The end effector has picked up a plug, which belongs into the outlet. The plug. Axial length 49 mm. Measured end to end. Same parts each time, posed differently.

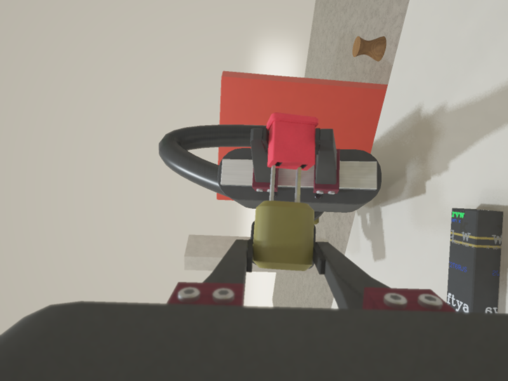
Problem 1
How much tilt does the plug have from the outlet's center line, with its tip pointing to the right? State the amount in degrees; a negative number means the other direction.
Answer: +1

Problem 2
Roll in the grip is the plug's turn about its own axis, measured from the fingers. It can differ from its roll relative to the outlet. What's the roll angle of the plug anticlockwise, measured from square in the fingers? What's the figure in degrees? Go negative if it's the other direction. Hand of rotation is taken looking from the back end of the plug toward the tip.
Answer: -3

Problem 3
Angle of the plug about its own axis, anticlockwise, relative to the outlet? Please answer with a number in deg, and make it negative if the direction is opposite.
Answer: +6

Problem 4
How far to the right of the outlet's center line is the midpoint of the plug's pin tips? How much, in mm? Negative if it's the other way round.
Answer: -2.2
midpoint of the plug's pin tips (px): [286, 167]
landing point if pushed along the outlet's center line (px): [286, 165]
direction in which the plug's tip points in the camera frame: [0.07, -0.98, 0.18]

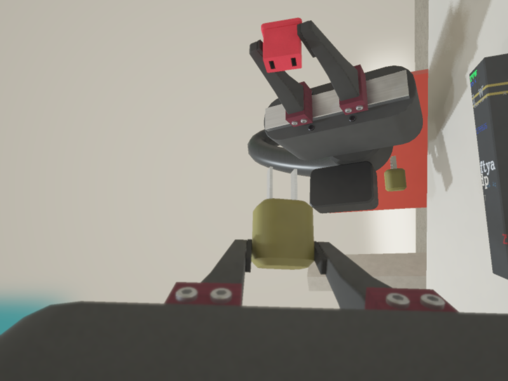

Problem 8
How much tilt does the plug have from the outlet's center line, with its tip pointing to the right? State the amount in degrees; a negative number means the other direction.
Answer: 0

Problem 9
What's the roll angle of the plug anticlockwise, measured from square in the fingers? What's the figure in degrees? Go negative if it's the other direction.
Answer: -11

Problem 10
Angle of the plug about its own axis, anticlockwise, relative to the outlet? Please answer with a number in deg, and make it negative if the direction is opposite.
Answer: -24

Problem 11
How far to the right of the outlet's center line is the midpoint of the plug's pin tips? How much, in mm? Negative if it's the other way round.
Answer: -0.8
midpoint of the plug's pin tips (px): [282, 169]
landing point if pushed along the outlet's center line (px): [281, 59]
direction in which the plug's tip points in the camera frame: [0.03, -0.95, 0.31]
